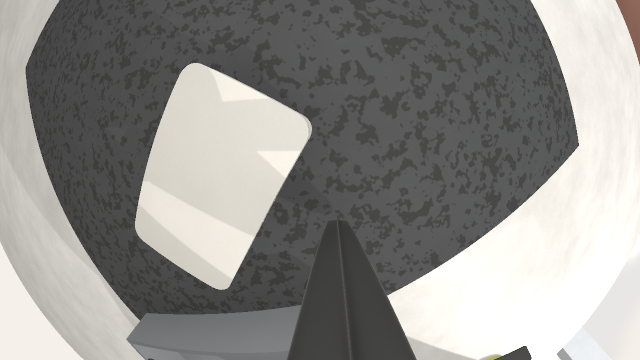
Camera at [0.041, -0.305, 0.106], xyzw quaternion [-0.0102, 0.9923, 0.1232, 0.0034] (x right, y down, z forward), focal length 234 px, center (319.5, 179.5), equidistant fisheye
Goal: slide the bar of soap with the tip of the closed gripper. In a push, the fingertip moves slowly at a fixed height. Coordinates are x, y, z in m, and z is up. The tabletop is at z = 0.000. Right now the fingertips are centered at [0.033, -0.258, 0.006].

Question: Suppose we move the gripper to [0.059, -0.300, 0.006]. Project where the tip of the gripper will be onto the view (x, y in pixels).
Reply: [280, 132]

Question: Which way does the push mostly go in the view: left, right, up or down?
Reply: up

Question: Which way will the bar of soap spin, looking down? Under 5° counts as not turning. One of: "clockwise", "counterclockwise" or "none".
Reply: counterclockwise
